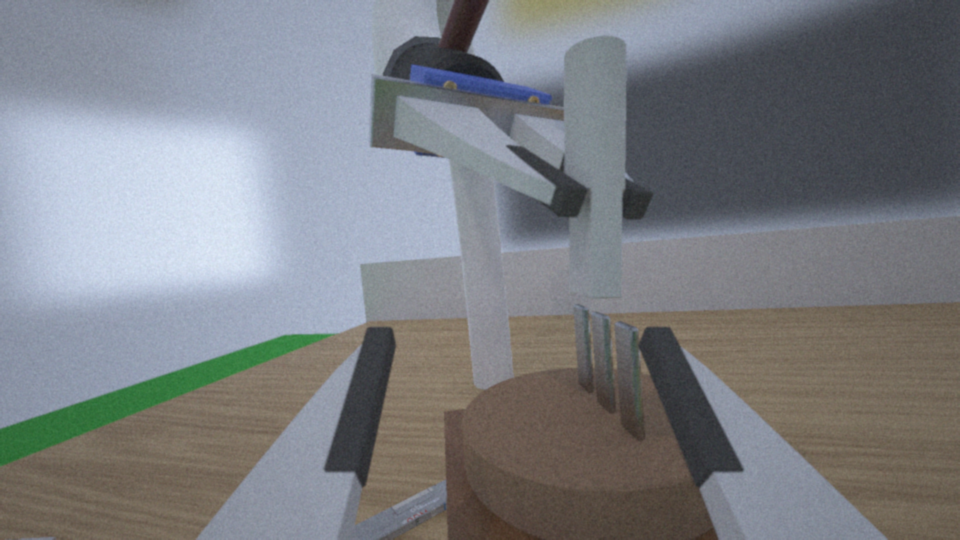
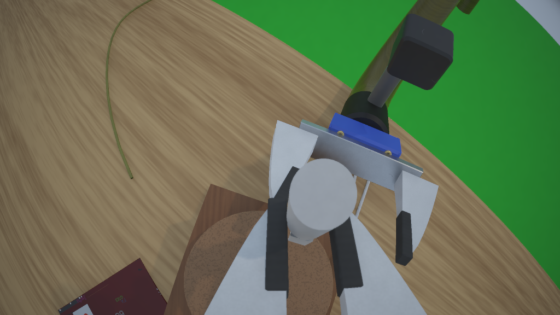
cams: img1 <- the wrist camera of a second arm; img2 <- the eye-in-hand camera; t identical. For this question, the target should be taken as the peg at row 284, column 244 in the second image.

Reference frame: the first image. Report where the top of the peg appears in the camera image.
(600, 313)
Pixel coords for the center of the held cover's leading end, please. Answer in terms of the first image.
(593, 294)
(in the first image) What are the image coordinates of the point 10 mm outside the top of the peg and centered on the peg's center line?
(598, 283)
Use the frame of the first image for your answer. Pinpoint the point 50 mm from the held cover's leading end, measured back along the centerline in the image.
(594, 86)
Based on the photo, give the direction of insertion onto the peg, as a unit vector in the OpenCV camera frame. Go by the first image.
[0.09, 0.99, 0.07]
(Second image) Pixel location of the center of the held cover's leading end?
(301, 225)
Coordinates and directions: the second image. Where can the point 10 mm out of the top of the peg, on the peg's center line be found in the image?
(243, 287)
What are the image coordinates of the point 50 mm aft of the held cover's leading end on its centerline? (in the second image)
(318, 200)
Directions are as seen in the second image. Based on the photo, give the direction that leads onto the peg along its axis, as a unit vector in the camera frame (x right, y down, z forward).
[-0.08, 0.35, 0.93]
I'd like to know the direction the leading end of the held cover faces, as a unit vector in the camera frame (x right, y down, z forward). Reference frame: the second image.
[0.00, 0.36, 0.93]
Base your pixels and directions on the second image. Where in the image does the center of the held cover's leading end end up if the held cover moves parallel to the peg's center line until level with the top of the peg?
(297, 228)
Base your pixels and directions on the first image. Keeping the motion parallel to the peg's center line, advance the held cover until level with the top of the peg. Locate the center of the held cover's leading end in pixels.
(596, 341)
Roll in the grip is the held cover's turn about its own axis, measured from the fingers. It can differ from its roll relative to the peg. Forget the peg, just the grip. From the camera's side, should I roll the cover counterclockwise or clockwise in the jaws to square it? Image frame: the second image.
counterclockwise
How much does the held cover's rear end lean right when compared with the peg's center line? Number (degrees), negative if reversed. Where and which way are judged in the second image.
-5
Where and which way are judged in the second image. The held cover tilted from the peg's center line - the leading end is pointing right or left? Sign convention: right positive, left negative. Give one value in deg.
+5
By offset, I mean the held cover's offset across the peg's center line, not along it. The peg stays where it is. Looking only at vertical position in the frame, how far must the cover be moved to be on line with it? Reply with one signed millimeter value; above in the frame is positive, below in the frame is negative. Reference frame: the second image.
-25.5 mm
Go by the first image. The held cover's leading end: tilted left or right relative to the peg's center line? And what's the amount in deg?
left, 4°
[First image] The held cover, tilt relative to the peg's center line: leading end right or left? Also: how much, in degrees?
left, 4°
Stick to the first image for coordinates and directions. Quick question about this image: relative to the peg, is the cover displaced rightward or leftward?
It's displaced leftward.
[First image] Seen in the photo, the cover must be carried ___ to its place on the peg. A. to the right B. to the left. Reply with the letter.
A
